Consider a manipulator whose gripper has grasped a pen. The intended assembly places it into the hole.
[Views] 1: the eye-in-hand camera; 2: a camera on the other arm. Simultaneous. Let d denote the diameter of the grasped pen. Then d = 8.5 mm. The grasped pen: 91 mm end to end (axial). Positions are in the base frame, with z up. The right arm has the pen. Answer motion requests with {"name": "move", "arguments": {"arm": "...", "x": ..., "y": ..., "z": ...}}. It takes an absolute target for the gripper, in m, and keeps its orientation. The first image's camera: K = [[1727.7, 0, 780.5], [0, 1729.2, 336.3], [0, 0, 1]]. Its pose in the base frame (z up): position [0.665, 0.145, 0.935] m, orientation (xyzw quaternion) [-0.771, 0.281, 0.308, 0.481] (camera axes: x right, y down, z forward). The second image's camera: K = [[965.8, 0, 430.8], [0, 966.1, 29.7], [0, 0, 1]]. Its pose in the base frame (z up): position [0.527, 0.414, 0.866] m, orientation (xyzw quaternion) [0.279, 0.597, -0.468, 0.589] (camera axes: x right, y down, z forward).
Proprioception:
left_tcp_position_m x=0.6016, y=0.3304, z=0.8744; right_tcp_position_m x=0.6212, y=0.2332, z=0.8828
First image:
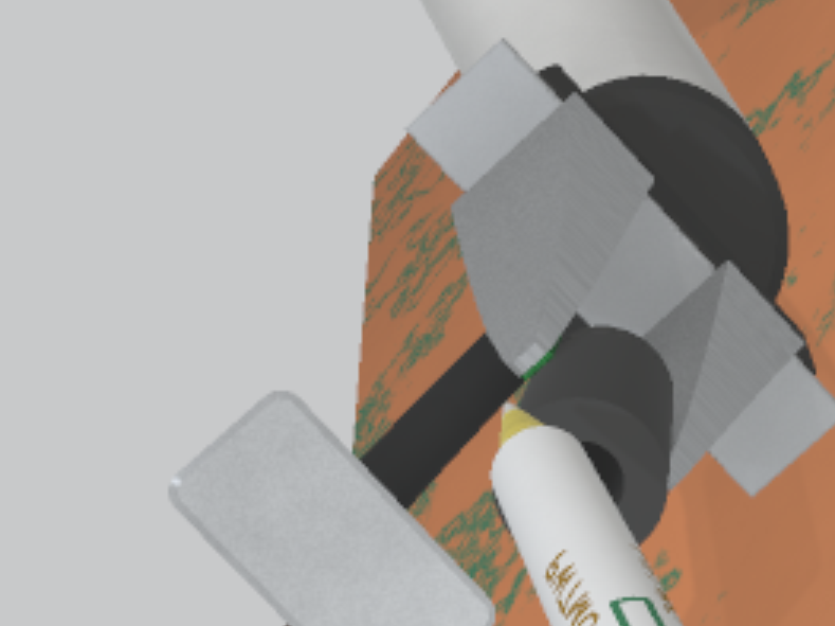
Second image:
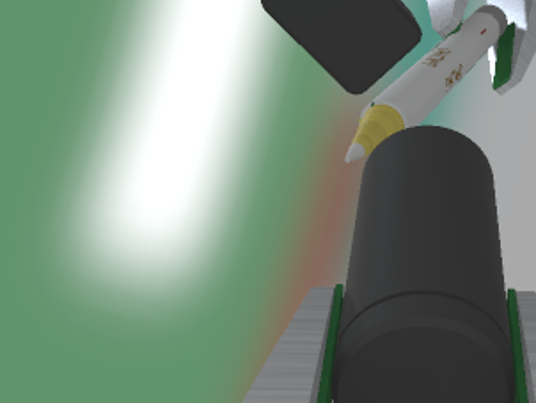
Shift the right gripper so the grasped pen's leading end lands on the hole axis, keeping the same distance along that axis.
{"name": "move", "arguments": {"arm": "right", "x": 0.6167, "y": 0.2305, "z": 0.8715}}
